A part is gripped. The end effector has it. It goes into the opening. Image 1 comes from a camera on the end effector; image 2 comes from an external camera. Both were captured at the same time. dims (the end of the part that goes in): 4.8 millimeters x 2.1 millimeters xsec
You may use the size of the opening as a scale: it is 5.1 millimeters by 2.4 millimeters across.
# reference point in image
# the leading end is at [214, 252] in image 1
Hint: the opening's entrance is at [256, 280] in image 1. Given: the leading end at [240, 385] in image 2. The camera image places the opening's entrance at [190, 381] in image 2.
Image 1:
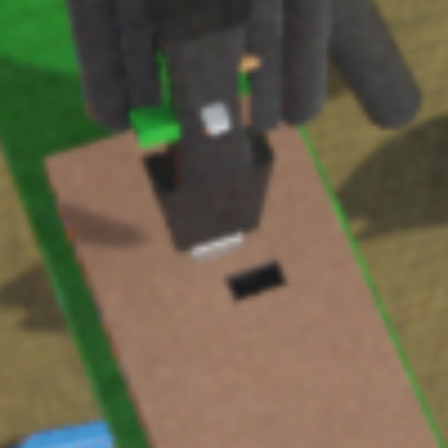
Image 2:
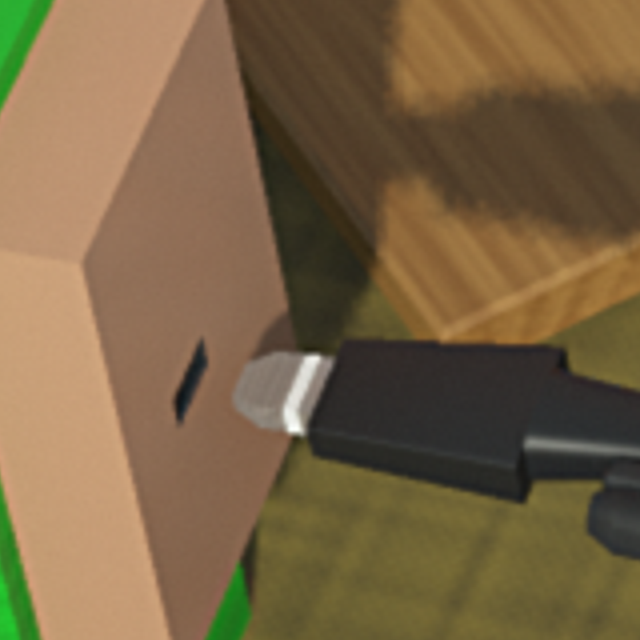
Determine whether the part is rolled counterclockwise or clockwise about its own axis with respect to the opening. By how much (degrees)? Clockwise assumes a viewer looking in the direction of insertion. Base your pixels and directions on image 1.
1.8 degrees clockwise

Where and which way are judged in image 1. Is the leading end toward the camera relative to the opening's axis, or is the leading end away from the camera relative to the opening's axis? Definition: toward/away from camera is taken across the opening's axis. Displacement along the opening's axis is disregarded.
away

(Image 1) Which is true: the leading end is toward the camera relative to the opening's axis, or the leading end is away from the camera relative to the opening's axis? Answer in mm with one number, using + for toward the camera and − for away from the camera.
-2
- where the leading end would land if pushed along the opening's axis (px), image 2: [213, 381]
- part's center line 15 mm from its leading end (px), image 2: [459, 414]
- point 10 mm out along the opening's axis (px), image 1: [255, 235]

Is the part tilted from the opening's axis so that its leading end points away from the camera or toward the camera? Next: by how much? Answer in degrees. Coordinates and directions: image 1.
3.0 degrees away

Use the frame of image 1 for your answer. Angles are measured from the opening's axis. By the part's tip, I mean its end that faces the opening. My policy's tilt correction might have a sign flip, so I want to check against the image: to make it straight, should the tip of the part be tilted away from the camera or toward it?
The tip should be tilted toward the camera.

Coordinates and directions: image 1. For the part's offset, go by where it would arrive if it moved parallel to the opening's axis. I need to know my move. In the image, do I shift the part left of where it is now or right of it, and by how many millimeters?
Right of it, 4 mm
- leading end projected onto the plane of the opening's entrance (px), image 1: [215, 260]
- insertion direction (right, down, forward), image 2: [-0.96, -0.15, 0.21]

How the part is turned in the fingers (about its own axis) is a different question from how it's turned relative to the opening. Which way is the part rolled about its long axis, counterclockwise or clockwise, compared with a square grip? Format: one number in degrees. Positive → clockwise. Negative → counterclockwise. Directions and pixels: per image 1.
-16.3
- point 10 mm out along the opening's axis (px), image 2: [337, 407]
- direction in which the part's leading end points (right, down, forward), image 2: [-0.96, -0.11, 0.24]
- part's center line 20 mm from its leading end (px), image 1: [209, 162]

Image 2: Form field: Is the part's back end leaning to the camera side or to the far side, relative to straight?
The back end leans 1.8° to the camera side.

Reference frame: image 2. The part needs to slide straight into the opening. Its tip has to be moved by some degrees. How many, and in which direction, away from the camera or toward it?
1.8 degrees, toward the camera.
